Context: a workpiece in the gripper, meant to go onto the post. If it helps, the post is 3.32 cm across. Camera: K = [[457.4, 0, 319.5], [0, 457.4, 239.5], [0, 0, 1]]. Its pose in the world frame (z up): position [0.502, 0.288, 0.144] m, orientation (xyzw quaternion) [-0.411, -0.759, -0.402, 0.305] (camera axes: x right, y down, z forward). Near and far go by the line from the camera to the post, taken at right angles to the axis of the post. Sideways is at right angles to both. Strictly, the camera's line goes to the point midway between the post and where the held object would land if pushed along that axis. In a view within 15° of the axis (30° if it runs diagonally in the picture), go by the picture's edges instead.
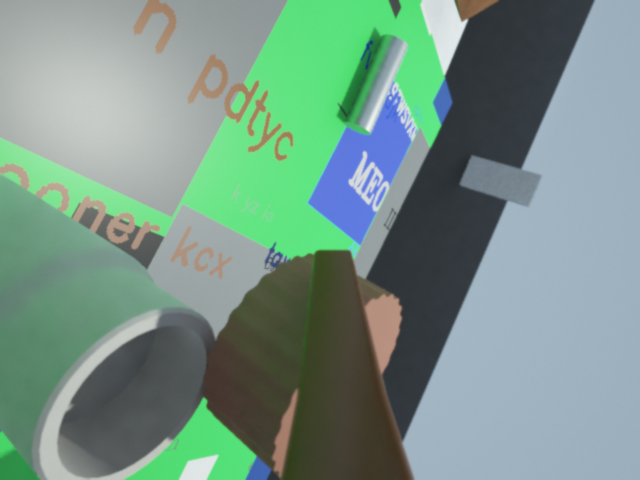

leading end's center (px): [278, 337]
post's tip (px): [142, 400]
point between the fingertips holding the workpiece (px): [331, 349]
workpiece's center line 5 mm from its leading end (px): [295, 349]
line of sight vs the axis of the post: 53°
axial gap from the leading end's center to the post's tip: 2.4 mm
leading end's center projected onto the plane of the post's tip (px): [269, 332]
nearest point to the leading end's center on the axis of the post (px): [151, 408]

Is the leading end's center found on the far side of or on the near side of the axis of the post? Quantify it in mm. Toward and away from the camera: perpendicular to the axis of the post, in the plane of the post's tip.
far side, 21.6 mm

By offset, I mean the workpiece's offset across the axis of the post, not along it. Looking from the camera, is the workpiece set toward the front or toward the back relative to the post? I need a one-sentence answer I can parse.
It is set toward the back.

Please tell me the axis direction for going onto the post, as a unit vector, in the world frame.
[0.00, 0.00, -1.00]

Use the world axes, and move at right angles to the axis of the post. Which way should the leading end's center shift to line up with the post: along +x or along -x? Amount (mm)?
+x, 17.5 mm

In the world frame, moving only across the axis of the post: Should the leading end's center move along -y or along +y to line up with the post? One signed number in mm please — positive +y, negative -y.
-26.4

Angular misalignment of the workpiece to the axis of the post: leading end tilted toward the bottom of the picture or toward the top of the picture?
up

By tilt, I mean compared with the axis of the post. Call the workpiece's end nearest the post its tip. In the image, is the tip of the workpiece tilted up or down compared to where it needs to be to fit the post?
up

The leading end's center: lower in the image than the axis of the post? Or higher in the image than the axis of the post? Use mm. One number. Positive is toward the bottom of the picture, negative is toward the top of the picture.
-23.2

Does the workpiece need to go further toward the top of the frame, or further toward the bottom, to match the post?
Further toward the bottom

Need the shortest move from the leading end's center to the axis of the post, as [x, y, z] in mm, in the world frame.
[17.5, -26.4, 0.0]

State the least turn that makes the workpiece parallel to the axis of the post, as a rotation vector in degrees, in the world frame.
[0, -3, 0]
